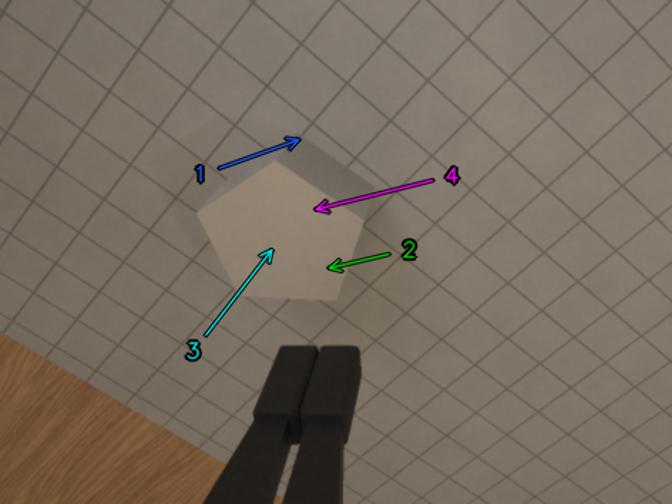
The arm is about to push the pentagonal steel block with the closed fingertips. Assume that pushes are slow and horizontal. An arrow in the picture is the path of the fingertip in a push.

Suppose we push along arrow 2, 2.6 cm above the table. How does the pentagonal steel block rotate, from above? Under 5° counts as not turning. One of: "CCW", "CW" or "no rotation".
CW
